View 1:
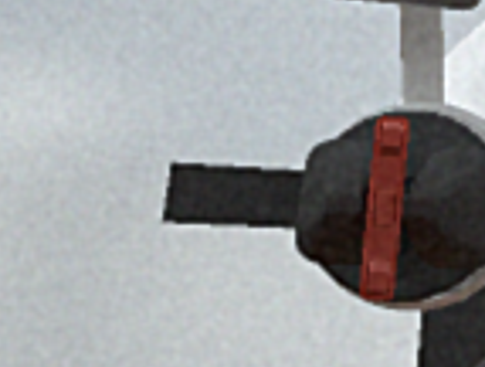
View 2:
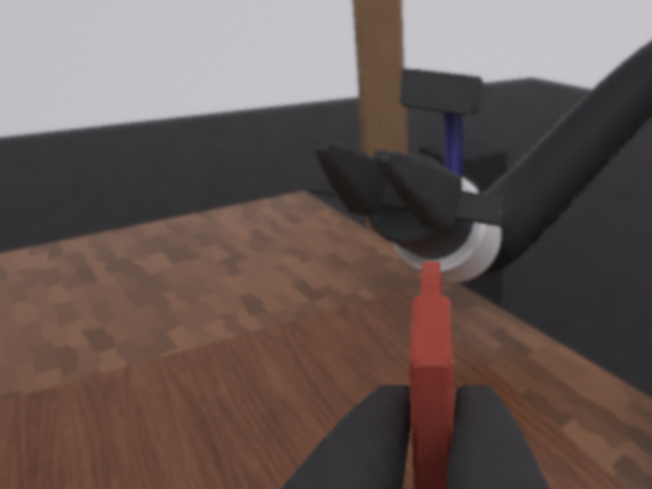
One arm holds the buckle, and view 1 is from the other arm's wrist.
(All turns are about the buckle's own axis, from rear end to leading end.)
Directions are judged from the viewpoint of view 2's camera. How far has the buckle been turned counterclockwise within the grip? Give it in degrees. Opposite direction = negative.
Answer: -1.8

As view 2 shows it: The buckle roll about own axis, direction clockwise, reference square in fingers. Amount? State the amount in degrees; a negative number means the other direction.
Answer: 1.8

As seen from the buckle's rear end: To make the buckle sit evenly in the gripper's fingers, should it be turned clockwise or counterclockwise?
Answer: counterclockwise
